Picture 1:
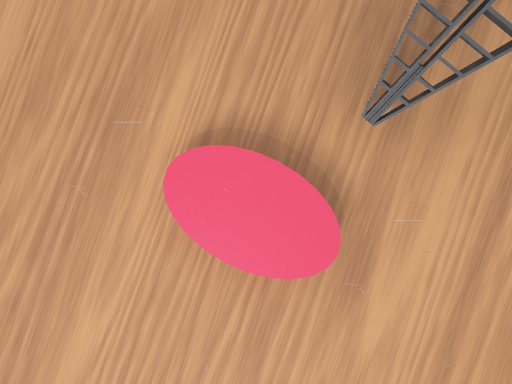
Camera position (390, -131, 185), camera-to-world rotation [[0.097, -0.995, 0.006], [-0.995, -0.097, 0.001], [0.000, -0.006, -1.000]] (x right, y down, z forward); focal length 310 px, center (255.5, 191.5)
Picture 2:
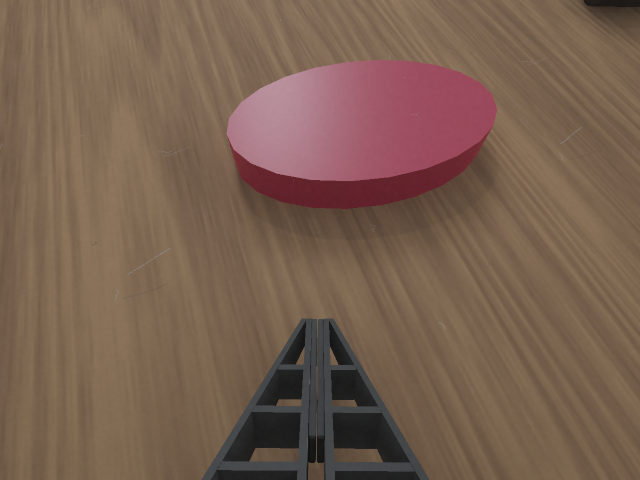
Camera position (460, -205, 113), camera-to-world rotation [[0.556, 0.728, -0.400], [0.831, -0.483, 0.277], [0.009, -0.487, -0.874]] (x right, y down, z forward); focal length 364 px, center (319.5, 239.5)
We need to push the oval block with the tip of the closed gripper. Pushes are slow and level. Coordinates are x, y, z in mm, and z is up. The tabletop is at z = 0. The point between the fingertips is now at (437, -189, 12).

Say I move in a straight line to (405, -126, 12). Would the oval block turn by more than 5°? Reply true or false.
true
